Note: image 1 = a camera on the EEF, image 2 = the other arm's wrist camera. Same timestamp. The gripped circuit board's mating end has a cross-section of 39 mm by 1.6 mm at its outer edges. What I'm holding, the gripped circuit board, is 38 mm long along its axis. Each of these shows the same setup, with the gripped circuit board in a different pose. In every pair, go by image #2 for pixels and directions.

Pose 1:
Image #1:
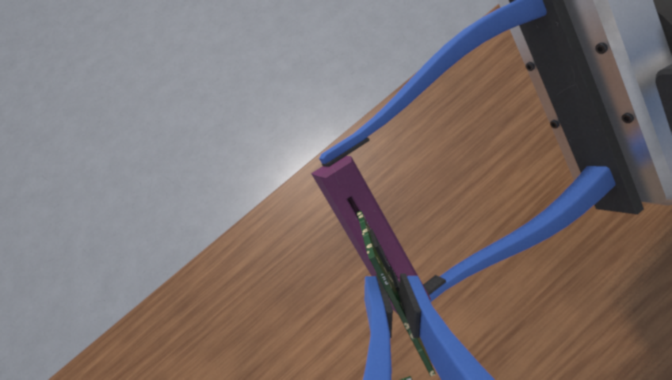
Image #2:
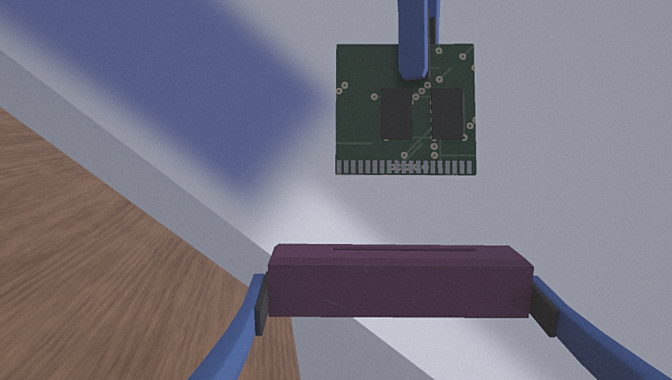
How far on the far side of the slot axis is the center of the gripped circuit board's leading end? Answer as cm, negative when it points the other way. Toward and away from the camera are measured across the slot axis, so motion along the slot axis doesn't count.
+0.44
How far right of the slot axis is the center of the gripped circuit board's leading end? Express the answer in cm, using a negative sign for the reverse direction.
-0.06
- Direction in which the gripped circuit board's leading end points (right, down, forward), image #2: [-0.01, 1.00, -0.09]

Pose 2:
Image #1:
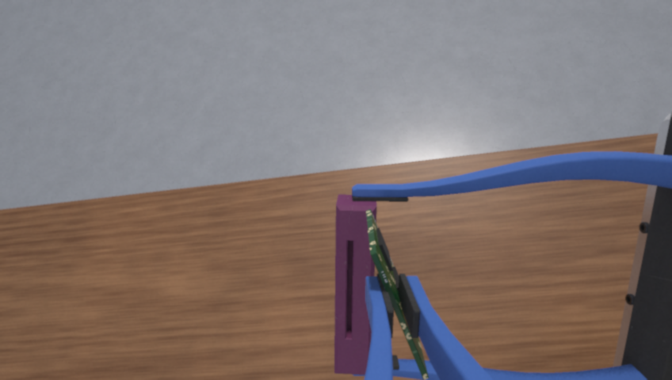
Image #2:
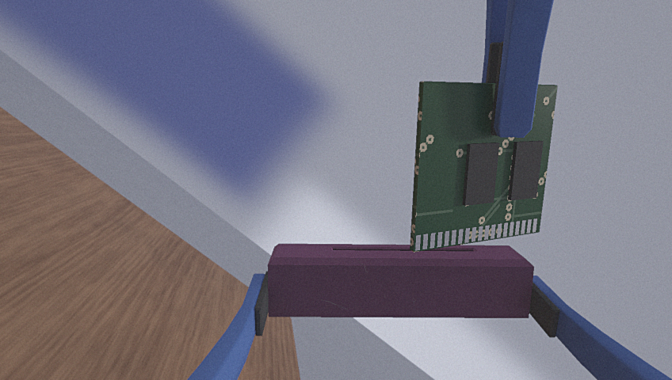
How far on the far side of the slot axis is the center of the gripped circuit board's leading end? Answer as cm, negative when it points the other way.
-0.89
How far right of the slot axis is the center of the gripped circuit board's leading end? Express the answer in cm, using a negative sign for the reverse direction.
+1.88
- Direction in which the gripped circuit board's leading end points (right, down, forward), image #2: [-0.02, 0.98, 0.22]
